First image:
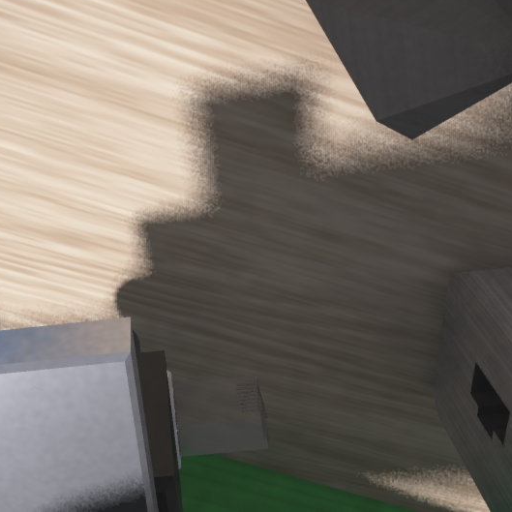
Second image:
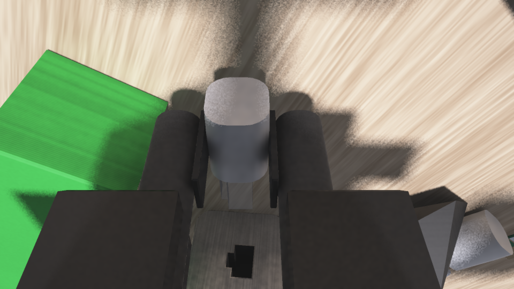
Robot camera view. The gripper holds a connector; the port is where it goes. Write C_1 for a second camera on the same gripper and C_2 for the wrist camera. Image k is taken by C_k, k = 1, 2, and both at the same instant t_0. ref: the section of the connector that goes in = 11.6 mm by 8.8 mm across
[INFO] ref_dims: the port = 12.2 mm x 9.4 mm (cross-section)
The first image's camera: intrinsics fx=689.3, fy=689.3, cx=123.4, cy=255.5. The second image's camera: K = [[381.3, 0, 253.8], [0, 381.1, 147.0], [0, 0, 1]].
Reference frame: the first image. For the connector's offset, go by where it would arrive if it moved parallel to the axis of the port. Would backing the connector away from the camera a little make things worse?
Yes
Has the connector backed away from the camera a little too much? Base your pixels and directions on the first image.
Yes
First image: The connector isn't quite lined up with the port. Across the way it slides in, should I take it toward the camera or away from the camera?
toward
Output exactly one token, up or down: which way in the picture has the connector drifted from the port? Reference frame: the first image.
up
